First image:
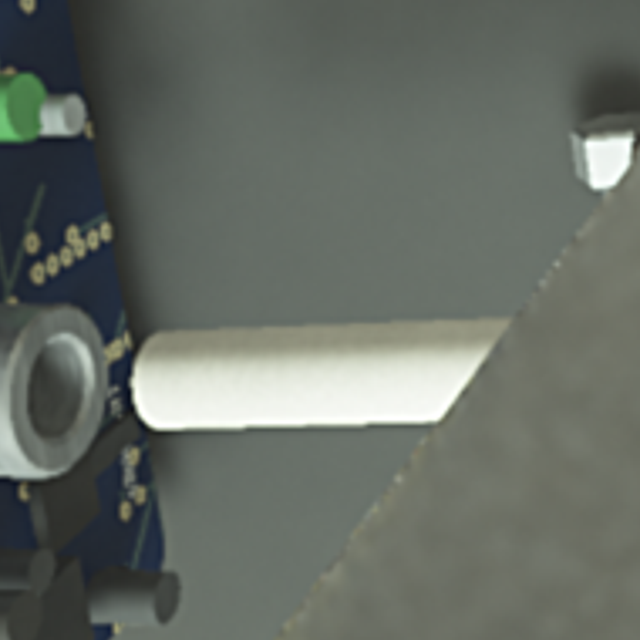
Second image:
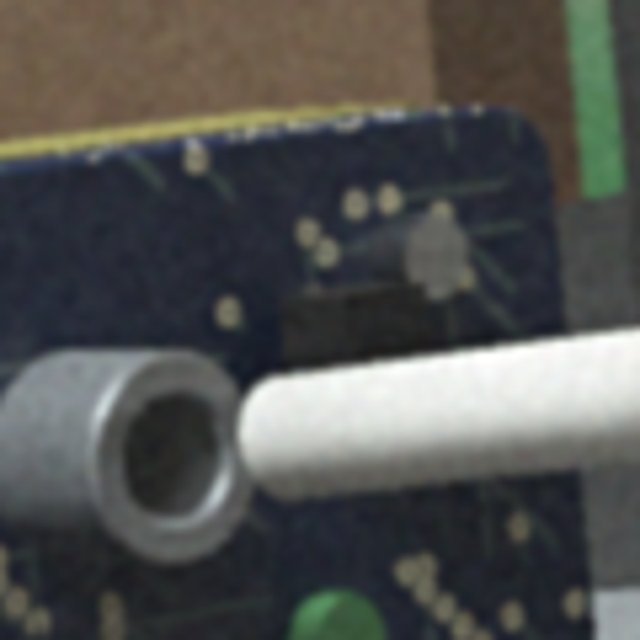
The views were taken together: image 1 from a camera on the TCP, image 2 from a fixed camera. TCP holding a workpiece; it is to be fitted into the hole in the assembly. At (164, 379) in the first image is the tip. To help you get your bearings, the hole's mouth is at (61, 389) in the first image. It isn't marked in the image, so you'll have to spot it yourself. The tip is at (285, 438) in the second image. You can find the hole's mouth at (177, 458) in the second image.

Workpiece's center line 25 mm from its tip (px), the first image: (431, 370)
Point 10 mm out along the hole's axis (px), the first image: (169, 390)
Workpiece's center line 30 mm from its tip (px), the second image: (588, 402)
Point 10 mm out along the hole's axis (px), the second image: (263, 459)
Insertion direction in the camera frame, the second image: [-0.67, 0.09, 0.73]
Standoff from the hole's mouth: 10.4 mm
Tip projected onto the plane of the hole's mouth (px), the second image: (194, 438)
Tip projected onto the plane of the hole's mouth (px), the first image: (50, 377)
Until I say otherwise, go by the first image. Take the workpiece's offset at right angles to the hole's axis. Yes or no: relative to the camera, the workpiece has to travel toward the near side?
No
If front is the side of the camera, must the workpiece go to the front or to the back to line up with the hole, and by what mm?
To the back, 1.8 mm.
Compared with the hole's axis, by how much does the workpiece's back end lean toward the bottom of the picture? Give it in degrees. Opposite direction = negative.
-2
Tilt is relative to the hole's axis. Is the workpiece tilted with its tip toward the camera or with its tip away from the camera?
It's tilted 6° with its tip away from the camera.
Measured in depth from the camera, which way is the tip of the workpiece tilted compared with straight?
Away from the camera
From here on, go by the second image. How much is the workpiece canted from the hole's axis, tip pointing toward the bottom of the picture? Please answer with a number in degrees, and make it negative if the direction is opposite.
+5
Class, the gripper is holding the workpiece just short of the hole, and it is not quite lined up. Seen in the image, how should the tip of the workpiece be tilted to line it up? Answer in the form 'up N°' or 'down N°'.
up 5°
